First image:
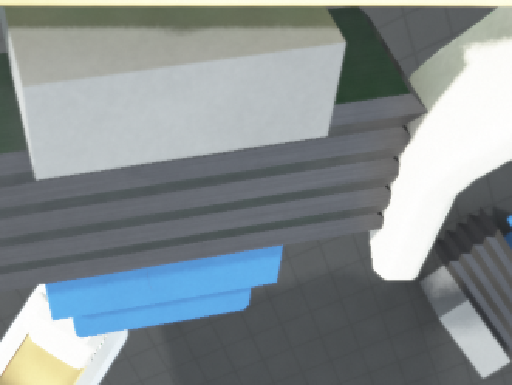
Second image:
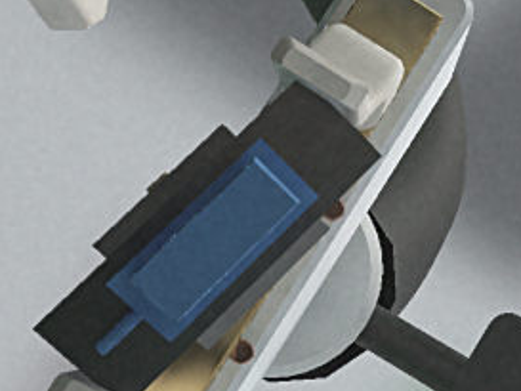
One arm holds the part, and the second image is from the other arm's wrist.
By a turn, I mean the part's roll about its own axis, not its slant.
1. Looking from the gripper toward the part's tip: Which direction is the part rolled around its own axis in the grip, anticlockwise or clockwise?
anticlockwise
